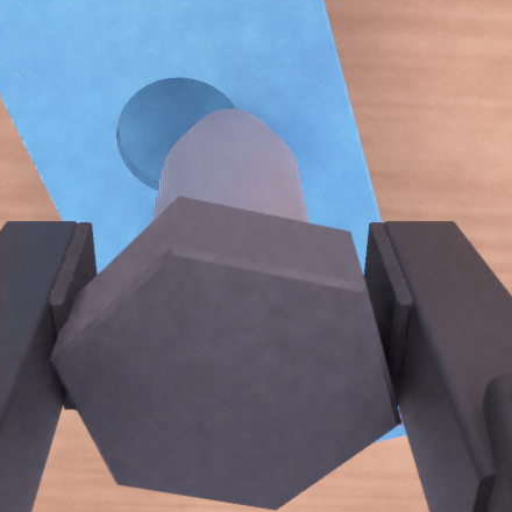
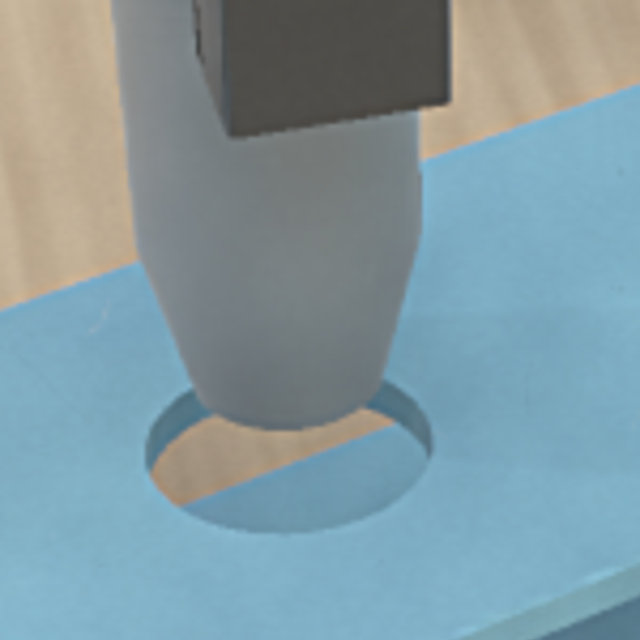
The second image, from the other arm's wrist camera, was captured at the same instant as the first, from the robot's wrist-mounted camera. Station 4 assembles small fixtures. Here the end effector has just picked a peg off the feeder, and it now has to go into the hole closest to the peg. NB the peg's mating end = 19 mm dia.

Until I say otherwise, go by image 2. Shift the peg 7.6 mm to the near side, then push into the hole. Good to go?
Yes. It's already straight, so go ahead.
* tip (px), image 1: [230, 149]
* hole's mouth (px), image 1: [180, 138]
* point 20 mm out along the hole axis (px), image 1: [170, 203]
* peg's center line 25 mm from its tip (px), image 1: [230, 236]
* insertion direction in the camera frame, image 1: [0.00, -0.46, 0.89]
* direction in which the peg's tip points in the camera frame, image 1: [0.00, -0.46, 0.89]
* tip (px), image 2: [287, 374]
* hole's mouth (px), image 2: [288, 445]
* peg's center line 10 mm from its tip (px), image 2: [279, 247]
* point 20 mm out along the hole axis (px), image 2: [271, 182]
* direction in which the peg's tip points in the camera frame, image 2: [0.03, 0.70, 0.72]
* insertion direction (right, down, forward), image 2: [0.03, 0.70, 0.72]
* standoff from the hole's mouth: 0.4 mm
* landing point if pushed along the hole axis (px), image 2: [288, 379]
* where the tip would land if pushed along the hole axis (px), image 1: [230, 148]
